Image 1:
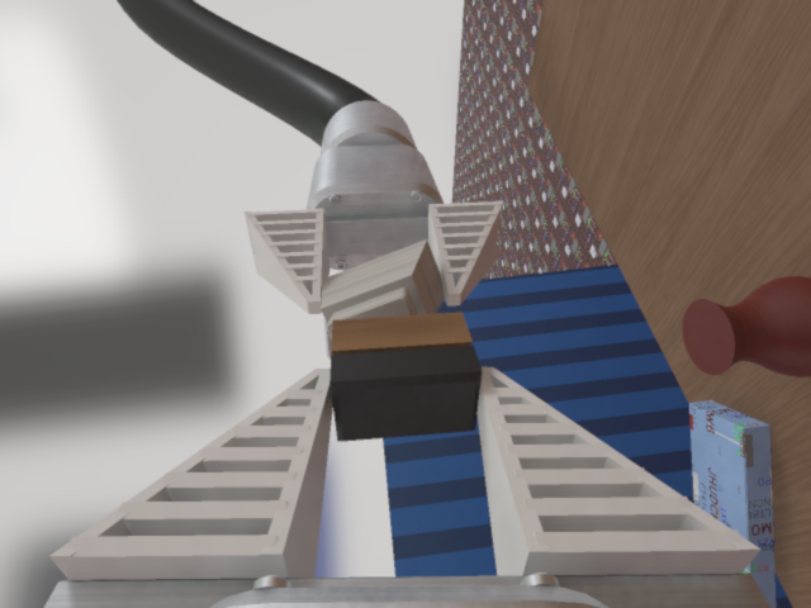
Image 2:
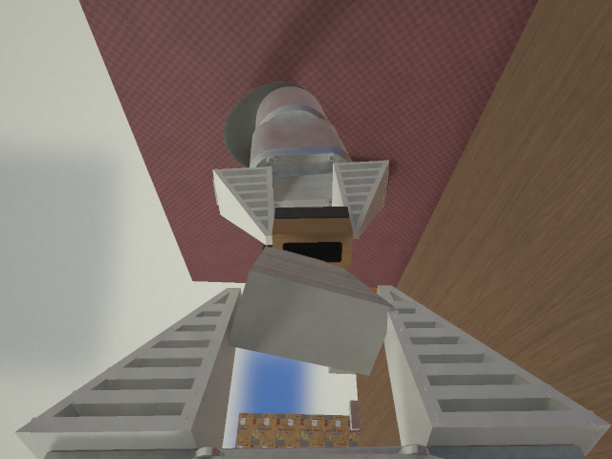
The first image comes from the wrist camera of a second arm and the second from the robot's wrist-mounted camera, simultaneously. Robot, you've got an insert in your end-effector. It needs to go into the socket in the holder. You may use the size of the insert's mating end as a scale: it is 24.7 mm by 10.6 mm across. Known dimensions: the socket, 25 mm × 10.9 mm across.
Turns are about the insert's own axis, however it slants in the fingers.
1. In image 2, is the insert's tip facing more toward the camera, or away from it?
Away

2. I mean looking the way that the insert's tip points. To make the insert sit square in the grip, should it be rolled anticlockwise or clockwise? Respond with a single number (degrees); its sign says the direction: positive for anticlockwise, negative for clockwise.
19
